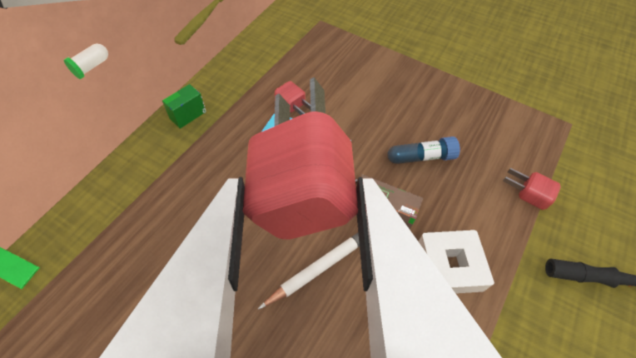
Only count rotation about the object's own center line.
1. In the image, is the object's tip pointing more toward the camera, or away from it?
Away
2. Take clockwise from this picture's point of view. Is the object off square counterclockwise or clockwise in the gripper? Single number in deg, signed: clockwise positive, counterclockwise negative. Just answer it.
-31.6
